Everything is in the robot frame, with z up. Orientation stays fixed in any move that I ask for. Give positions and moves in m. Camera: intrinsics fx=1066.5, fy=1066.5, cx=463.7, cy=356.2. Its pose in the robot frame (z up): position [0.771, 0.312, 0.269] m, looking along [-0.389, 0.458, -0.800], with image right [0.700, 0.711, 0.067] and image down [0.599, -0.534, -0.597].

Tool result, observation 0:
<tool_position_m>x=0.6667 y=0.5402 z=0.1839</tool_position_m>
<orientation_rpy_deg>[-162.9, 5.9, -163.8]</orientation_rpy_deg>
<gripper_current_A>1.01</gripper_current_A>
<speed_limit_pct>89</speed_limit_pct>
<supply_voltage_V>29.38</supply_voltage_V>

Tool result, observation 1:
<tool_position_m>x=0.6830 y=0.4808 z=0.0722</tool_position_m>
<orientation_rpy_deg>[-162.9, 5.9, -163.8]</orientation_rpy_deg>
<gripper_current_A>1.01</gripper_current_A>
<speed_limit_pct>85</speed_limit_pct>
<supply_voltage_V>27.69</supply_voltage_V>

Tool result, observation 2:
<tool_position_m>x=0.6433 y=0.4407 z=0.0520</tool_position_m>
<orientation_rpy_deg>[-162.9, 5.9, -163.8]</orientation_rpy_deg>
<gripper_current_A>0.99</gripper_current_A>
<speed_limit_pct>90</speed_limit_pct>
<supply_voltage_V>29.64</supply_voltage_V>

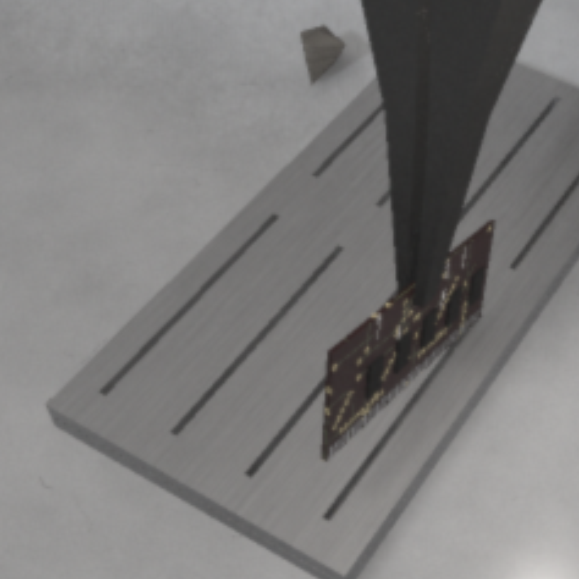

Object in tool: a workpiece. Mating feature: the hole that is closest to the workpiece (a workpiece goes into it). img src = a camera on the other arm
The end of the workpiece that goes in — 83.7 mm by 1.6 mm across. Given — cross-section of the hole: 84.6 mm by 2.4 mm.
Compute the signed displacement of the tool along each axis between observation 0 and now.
x=-0.0234 y=-0.0995 z=-0.1319
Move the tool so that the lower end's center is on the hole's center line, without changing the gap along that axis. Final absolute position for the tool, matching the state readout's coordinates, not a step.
x=0.6435 y=0.4406 z=0.0520
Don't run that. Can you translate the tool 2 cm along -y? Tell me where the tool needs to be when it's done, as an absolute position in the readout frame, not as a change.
x=0.6433 y=0.4207 z=0.0520
